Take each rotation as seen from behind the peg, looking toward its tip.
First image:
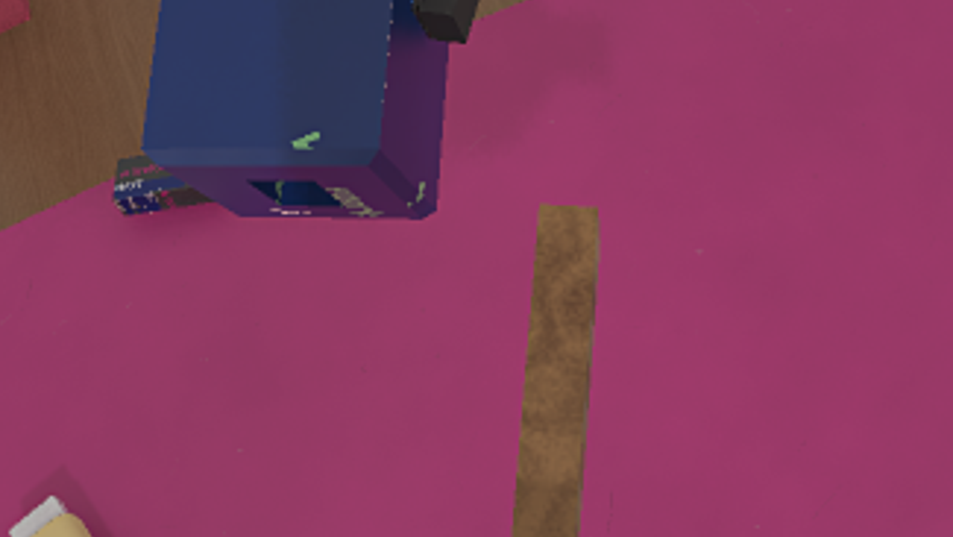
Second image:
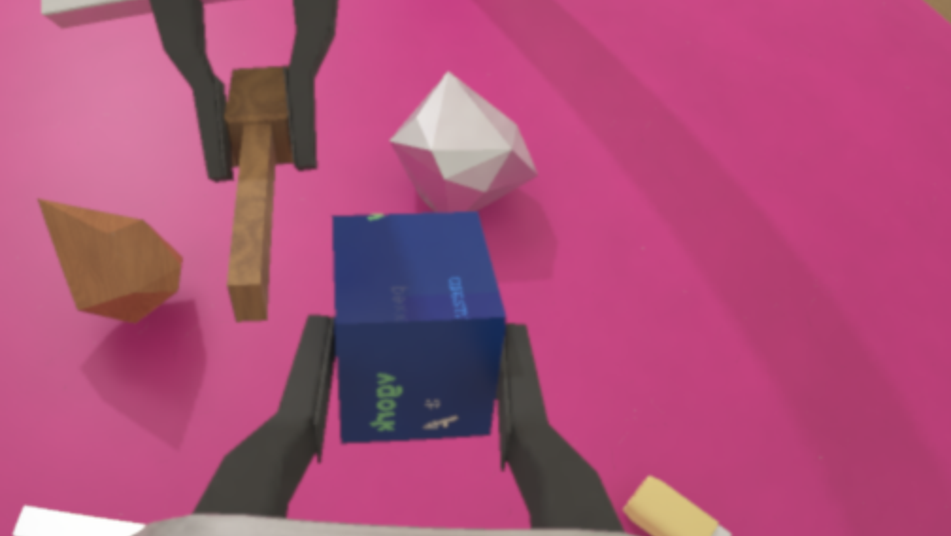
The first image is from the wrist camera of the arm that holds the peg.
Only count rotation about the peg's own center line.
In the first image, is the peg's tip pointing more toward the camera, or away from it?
away

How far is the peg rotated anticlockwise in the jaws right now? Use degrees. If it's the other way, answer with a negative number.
4

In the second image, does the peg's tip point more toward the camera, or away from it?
toward
